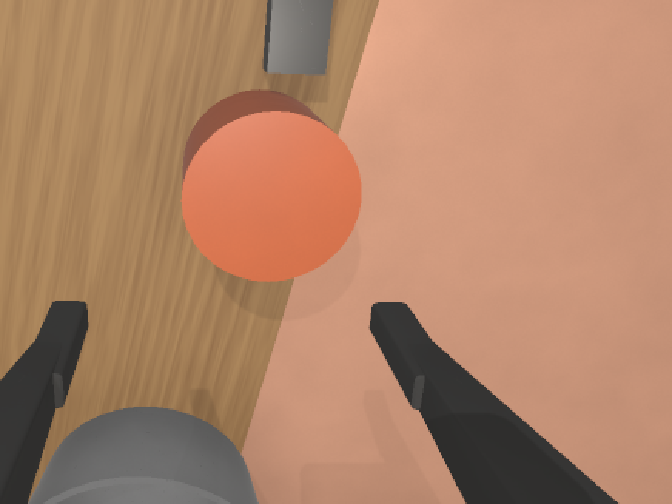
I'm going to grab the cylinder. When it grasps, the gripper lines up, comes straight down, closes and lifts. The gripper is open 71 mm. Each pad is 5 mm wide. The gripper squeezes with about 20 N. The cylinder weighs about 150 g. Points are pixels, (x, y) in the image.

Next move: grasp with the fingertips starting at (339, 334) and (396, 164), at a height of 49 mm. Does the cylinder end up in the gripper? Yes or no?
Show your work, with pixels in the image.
Way in: clear.
Between the pads: nothing. They close 5 mm to the side of it.
Answer: No
